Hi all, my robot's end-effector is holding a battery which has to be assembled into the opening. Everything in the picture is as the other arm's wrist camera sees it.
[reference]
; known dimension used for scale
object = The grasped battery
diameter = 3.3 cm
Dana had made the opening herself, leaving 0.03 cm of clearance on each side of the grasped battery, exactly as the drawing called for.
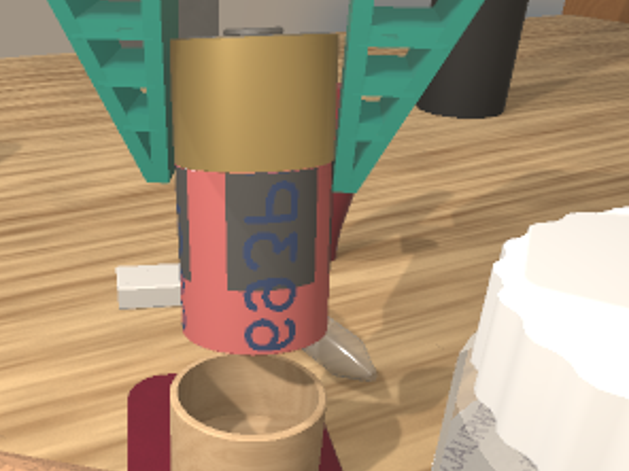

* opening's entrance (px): (247, 391)
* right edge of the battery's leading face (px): (327, 327)
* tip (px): (254, 328)
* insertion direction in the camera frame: [0.00, 0.84, 0.54]
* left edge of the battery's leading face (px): (183, 328)
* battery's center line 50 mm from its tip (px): (253, 95)
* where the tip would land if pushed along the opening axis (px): (251, 383)
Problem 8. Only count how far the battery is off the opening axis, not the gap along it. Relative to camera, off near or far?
Far
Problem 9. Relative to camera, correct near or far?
Near
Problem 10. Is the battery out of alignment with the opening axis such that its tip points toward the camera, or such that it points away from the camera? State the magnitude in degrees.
toward, 9°
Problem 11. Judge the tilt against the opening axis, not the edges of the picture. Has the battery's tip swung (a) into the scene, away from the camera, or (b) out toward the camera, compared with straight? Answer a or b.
b
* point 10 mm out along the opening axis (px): (249, 355)
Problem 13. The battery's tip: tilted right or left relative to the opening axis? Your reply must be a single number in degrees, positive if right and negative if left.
3
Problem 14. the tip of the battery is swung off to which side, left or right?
right
